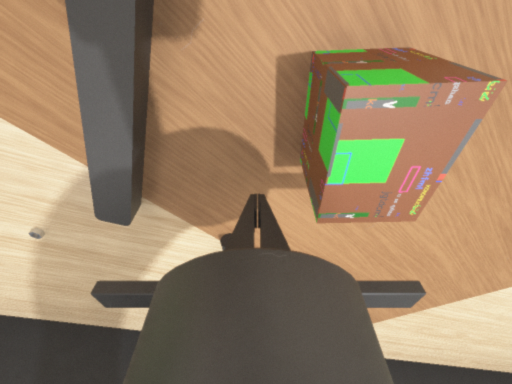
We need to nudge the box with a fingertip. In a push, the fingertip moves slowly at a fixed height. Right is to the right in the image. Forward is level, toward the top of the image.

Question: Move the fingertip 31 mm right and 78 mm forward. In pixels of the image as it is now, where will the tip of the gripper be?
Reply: [337, 56]

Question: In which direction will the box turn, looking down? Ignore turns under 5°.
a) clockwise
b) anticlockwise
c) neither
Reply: a

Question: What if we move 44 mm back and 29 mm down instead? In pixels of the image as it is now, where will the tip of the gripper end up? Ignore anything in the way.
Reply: [257, 215]
